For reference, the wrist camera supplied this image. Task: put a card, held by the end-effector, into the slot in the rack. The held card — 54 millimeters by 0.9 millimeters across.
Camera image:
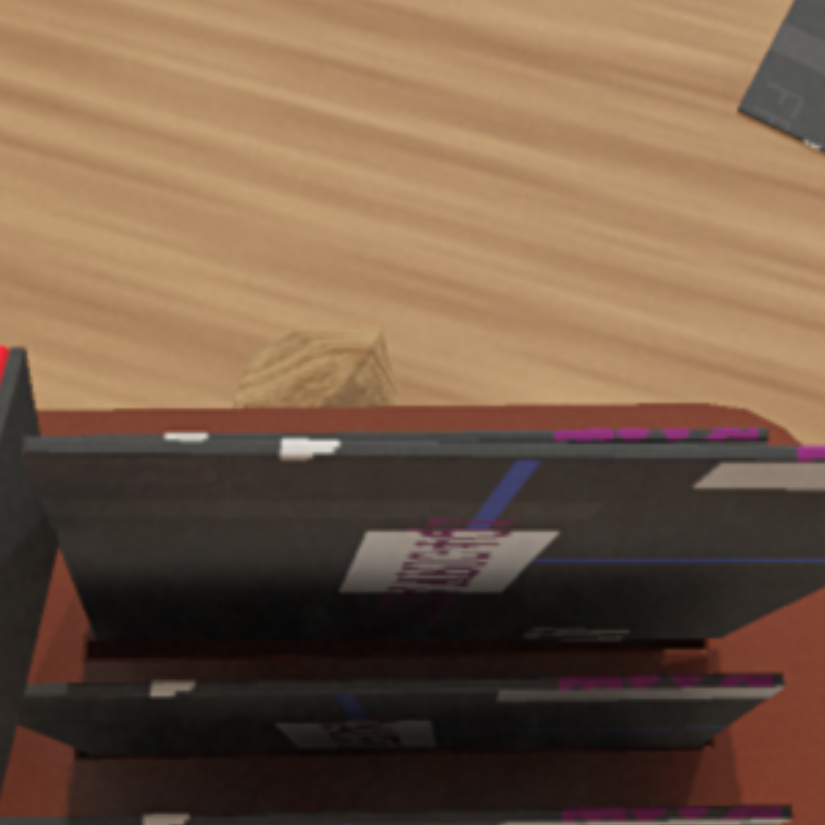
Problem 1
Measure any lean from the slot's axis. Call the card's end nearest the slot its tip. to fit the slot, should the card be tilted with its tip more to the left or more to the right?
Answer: right

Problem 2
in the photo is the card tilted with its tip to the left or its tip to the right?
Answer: left

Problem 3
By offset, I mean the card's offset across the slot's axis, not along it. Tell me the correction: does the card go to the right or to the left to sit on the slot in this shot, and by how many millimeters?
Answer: To the left, 1.5 millimeters

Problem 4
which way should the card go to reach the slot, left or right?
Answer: left

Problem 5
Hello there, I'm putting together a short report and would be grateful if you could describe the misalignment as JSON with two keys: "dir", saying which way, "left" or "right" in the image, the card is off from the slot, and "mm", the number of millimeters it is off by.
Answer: {"dir": "right", "mm": 1.5}
